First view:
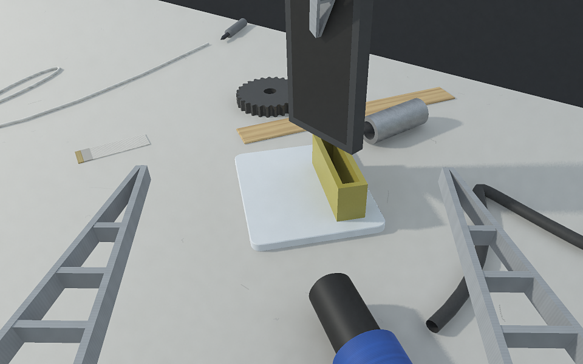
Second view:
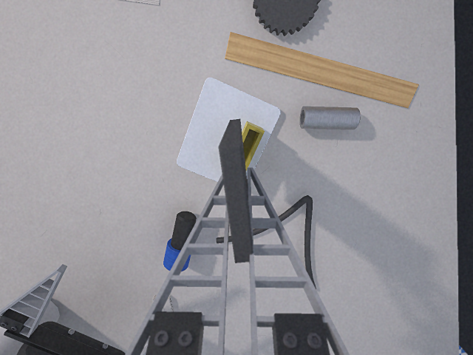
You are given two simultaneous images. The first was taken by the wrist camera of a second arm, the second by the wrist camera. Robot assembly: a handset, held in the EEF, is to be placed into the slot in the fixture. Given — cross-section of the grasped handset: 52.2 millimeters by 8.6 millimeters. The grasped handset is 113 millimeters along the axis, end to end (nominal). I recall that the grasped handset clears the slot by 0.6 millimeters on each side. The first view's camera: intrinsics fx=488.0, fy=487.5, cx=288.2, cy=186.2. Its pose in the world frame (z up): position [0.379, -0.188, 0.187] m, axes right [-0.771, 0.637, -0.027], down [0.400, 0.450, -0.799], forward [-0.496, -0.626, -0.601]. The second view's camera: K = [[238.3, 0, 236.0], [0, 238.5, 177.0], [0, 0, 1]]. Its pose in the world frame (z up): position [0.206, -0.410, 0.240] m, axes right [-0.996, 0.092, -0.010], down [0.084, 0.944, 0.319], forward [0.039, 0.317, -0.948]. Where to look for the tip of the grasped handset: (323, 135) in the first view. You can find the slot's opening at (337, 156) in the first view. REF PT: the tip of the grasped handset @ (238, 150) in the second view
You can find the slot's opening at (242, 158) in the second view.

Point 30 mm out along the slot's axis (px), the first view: (339, 110)
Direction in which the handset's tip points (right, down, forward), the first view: [0.03, 0.80, 0.60]
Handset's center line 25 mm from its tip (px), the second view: (238, 157)
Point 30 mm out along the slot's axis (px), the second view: (242, 167)
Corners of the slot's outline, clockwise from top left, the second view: (249, 128), (259, 133), (235, 185), (226, 181)
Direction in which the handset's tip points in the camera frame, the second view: [0.01, -0.32, 0.95]
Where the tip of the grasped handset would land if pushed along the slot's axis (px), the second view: (238, 147)
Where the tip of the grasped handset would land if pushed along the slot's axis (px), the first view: (323, 151)
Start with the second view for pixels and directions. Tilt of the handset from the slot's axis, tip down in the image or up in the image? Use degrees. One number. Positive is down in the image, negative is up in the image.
0
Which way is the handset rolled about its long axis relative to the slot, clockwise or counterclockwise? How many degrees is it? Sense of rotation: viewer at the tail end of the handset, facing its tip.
30° counterclockwise
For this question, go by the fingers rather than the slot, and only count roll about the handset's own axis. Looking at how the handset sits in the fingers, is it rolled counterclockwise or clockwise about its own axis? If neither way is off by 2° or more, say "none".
Counterclockwise
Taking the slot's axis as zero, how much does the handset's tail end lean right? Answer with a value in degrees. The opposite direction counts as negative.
0
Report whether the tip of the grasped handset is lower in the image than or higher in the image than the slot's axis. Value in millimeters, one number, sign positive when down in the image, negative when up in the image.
-9.5
